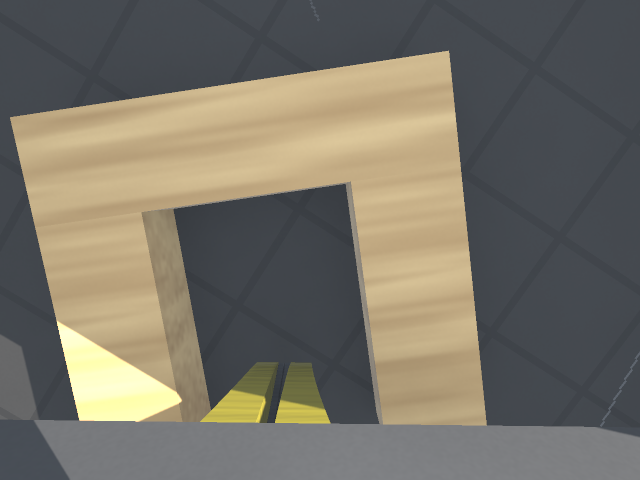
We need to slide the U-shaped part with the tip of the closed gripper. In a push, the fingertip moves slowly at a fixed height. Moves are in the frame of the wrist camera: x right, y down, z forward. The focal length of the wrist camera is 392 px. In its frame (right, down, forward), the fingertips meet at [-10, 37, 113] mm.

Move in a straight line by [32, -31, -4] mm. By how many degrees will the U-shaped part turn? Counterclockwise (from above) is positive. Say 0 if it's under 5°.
17
